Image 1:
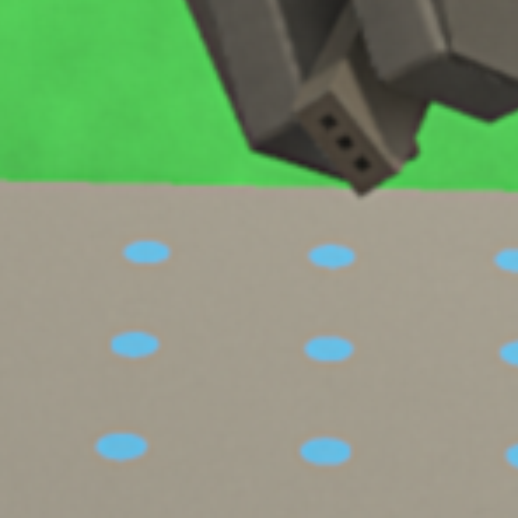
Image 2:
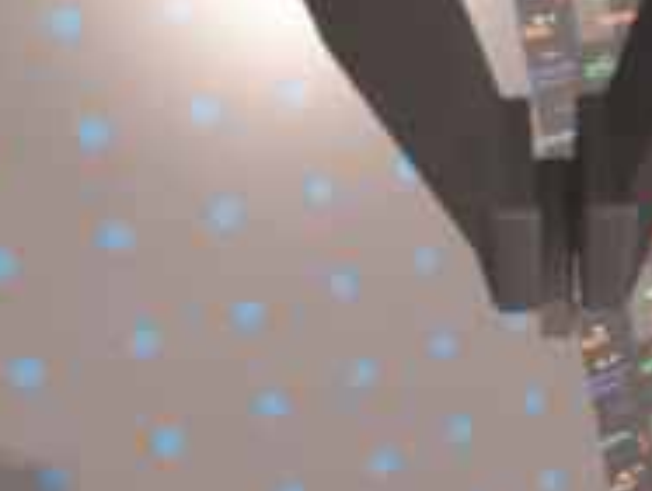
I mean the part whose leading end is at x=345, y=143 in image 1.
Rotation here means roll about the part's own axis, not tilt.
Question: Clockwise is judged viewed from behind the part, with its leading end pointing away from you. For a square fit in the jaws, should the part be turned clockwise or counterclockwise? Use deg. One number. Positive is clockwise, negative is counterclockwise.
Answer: -8
